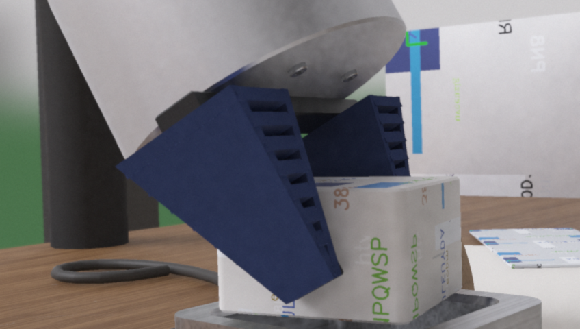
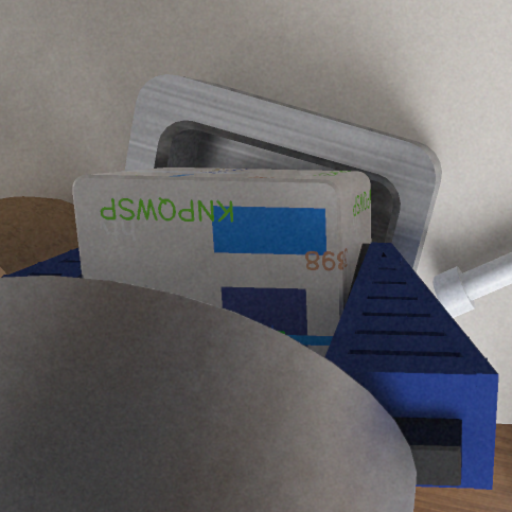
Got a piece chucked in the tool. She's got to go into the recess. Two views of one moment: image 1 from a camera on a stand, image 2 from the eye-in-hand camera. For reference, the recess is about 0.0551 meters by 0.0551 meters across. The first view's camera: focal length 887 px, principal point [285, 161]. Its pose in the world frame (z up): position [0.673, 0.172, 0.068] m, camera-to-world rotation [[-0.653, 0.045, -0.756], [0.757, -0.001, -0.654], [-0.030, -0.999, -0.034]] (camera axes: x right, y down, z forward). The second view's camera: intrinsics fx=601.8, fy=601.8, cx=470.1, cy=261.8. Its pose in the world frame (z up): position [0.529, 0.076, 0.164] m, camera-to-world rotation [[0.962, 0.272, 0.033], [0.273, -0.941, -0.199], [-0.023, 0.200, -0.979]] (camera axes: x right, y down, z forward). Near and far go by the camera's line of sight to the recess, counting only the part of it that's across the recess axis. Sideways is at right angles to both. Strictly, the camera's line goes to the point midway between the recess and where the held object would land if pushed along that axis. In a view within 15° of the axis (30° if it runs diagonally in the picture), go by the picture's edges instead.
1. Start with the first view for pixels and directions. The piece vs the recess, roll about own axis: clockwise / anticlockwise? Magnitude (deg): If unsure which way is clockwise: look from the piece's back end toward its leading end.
Anticlockwise, 15 degrees
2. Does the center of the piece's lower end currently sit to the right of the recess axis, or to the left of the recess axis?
Left
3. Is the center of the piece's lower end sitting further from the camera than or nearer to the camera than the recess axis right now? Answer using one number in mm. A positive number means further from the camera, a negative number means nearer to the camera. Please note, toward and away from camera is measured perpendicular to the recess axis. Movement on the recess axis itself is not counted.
-2.0
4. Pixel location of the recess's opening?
[355, 306]
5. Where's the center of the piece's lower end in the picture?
[346, 299]
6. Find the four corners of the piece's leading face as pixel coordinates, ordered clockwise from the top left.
[218, 311], [301, 280], [461, 288], [405, 325]
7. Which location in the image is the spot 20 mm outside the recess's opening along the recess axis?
[353, 230]
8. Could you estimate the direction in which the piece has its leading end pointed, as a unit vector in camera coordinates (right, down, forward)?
[0.03, 1.00, 0.03]
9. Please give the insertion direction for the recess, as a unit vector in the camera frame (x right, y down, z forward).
[0.03, 1.00, 0.03]
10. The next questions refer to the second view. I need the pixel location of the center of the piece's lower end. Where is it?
[268, 273]
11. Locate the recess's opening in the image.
[260, 265]
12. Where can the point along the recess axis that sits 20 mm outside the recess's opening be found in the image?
[226, 285]
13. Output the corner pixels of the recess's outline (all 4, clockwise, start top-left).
[170, 123], [397, 188], [343, 396], [132, 338]
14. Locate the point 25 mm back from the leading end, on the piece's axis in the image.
[225, 300]
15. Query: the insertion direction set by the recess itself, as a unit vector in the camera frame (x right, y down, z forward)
[0.02, -0.20, 0.98]
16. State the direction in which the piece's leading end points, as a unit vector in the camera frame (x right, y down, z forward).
[0.02, -0.20, 0.98]
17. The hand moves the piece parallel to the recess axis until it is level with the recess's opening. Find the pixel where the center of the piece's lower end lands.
[272, 271]
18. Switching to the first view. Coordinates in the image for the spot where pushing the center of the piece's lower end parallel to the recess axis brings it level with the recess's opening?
[346, 307]
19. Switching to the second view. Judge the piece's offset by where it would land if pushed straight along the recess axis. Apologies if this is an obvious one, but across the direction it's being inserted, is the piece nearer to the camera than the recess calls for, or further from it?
nearer
